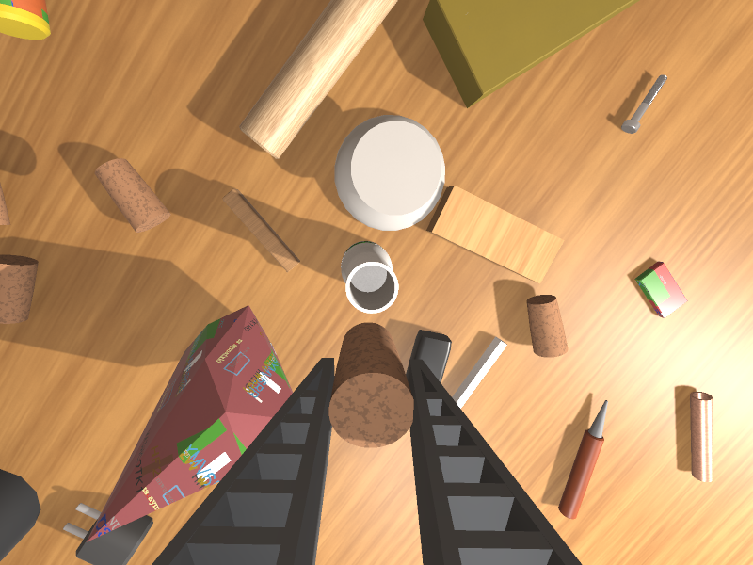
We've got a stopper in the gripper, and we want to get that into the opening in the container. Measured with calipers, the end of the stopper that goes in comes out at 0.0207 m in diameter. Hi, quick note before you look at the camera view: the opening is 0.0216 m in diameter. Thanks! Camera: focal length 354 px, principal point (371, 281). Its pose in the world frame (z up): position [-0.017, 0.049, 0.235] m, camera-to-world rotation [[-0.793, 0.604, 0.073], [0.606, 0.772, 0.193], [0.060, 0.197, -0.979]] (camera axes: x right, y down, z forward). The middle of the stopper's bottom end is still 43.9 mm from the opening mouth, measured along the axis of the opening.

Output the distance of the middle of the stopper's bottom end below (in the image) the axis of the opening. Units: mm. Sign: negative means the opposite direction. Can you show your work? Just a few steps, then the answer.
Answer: Leading end at (367, 346), opening at (372, 287)
Gap along the axis ≈ 43.9 mm
Pushed straight in, it lands at (363, 311)
Its miss has a component of 23.7 px down in the image
Scale that way ≈ 2.05 px/mm
Offset = 23.7 / 2.05 = 11.6 mm
Answer: 11.6
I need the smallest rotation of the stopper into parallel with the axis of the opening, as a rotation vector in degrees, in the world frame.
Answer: [2, -3, 0]
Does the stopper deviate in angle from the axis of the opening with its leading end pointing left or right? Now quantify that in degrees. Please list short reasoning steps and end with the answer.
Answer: Leading end at (367, 346)
30 mm back along its center line: (371, 394)
If it were straight, that would be at (373, 387)
The difference has a component of 2.5 px left
At about 3.66 px/mm, that's 2.5 / 3.66 = 0.7 mm
Its rear end leans asin(0.7 / 30) = 1° that way, so its leading end points right
Answer: 1° right
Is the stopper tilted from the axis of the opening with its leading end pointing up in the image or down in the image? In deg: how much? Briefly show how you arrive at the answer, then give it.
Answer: Leading end at (367, 346)
30 mm back along its center line: (371, 394)
If it were straight, that would be at (373, 387)
The difference has a component of 6.8 px down in the image
At about 3.37 px/mm, that's 6.8 / 3.37 = 2.0 mm
Its rear end leans asin(2.0 / 30) = 4° that way, so its leading end points up in the image
Answer: 4° up
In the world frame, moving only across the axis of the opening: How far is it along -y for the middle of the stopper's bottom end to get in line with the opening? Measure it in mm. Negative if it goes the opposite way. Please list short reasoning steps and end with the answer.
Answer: Move right ≈ 4.3 mm, along [-0.79, 0.61, 0.00]
Move down in the image ≈ -11.6 mm, along [0.61, 0.79, 0.00]
y: 4.3 × 0.61 + -11.6 × 0.79 = -6.5 mm
Answer: 6.5
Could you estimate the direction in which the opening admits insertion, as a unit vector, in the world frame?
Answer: [0.00, 0.00, -1.00]
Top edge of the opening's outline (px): (372, 265)
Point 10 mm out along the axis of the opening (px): (373, 292)
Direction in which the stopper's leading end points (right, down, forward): [-0.04, -0.26, 0.96]
